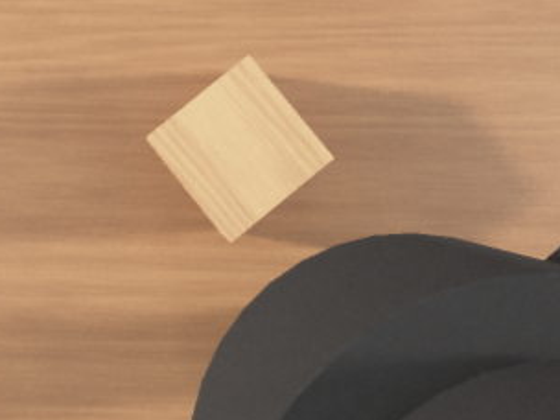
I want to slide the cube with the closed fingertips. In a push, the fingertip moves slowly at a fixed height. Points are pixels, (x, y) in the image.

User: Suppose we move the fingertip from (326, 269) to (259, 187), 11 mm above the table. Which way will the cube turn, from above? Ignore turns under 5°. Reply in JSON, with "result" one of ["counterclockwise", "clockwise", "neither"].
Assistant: {"result": "neither"}
